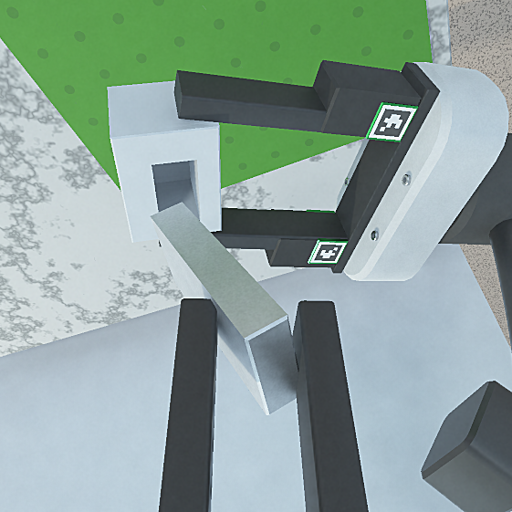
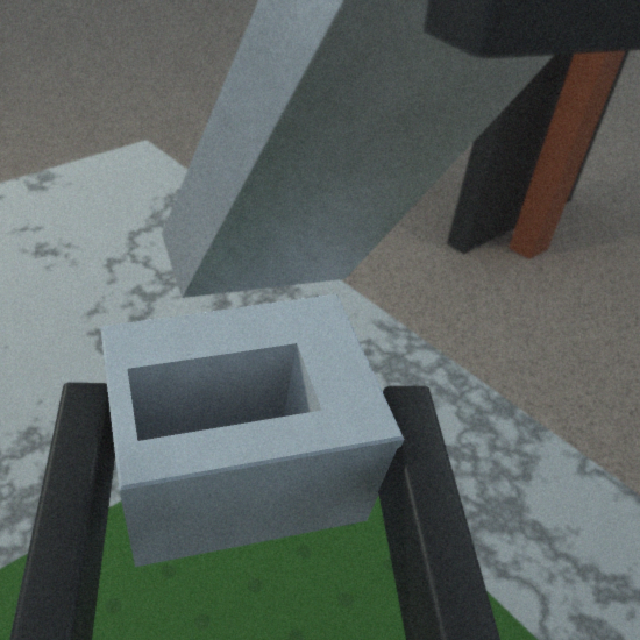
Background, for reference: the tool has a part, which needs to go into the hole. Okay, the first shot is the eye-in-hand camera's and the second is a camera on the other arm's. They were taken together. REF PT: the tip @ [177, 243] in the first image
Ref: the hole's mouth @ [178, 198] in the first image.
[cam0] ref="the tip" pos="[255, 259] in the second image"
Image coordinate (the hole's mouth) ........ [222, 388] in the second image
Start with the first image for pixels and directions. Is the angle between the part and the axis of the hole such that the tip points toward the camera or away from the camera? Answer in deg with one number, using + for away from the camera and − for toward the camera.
14
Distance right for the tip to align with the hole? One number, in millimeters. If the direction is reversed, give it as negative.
3.2
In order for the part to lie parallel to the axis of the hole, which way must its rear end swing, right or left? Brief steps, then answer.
Tip at [177, 243]
50 mm back along its center line: [239, 321]
If it were straight, that would be at [198, 361]
The difference has a component of 47.3 px right
At about 3.39 px/mm, that's 47.3 / 3.39 = 14.0 mm
Its rear end leans asin(14.0 / 50) = 16° that way, so its tip points left
Answer: left
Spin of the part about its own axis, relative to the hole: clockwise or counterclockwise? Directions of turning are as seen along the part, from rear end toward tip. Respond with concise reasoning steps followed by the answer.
Across its tip, its midline runs from [164, 250] to [191, 237]
Matched to the hole, that would run from [163, 248] to [191, 239]
So it's rolled about 9° counterclockwise
Answer: counterclockwise
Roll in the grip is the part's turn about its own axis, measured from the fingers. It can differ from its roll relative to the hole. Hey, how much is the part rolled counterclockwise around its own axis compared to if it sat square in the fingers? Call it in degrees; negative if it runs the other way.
15
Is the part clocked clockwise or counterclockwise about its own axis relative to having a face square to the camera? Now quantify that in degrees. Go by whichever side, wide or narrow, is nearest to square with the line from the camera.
clockwise, 16 degrees
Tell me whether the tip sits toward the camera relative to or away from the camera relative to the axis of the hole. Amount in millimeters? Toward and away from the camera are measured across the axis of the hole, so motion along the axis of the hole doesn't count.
toward, 5.9 mm
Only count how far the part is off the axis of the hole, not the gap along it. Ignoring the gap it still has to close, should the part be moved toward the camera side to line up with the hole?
No
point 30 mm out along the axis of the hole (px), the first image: [187, 249]
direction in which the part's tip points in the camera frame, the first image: [-0.46, -0.46, 0.76]
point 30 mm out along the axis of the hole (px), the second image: [227, 284]
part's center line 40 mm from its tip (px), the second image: [378, 76]
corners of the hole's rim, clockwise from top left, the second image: [127, 368], [296, 343], [322, 410], [137, 441]
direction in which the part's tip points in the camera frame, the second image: [-0.32, 0.45, 0.83]
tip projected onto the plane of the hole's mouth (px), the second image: [245, 371]
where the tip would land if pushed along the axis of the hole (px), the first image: [168, 188]
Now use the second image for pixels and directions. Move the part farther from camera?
No
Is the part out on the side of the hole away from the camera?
Yes
